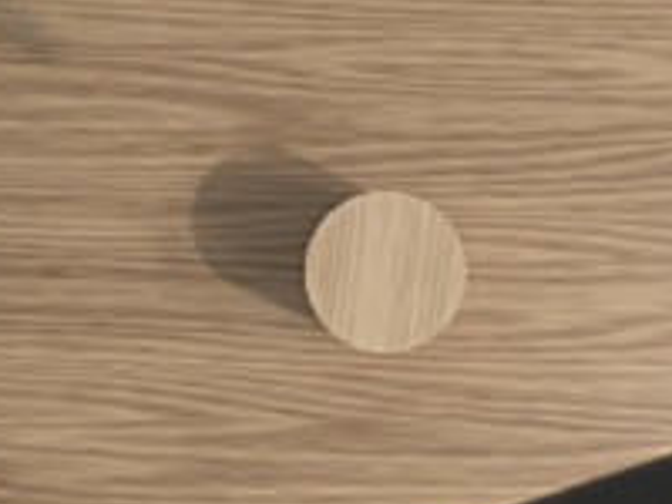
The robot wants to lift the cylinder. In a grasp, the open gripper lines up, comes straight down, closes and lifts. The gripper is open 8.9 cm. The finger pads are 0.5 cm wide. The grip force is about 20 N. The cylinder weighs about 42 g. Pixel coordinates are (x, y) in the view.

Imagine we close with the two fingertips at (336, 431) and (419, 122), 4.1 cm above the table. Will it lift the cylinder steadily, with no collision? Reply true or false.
true
